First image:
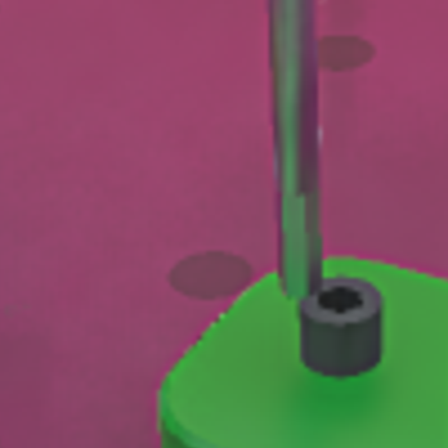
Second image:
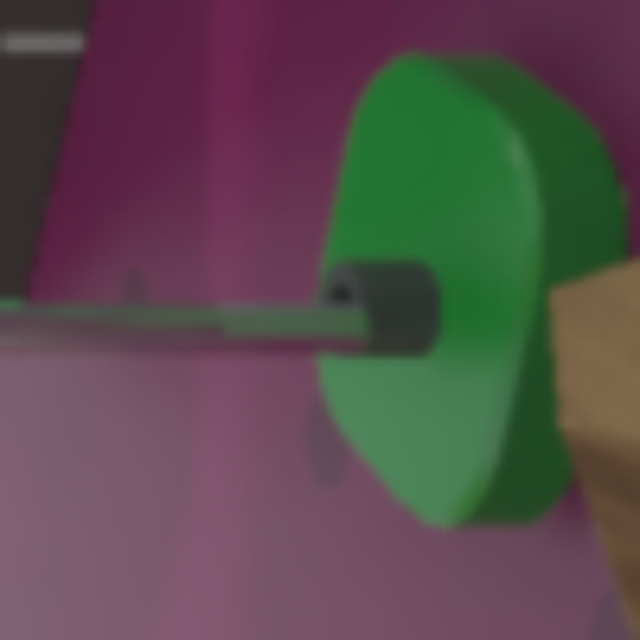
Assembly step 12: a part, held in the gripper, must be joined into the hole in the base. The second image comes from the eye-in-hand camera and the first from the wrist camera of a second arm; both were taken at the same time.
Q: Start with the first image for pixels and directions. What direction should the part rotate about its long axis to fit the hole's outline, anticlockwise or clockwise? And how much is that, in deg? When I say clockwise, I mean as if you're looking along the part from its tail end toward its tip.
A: Hard to tell from this view: somewhere between 33 deg clockwise and 5 deg clockwise. A closer look or another angle would help.

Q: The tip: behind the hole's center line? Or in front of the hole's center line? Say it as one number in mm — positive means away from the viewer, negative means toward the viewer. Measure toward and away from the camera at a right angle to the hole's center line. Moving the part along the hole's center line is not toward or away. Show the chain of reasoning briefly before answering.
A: The first image: tip at (301, 288), hole at (340, 299)
The second image: tip at (360, 329), hole at (341, 309)
Let g be the gap along the axis, d the offset away from the first image's camera, and s the offset to the right in the first image
s ≈ -3.2 mm
In the first image it looks 1.0 mm out along the axis: 0.82 g + 0.57 d + 0.01 s = 1.0
In the second image it looks 1.4 mm across the axis (down is positive): 1.0 d + 0.04 s = 1.4
Solving: g = 0.2 mm, d = 1.5 mm
Final answer: 1.5

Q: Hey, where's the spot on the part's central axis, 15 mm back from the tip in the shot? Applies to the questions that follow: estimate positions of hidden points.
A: (295, 128)

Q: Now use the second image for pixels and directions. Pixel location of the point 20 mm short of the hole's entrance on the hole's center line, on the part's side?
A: (52, 307)

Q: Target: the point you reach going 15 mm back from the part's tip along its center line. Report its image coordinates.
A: (140, 329)

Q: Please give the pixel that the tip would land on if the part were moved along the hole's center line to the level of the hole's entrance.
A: (362, 329)

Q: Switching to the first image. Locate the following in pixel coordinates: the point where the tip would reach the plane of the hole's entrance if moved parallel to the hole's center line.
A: (301, 290)
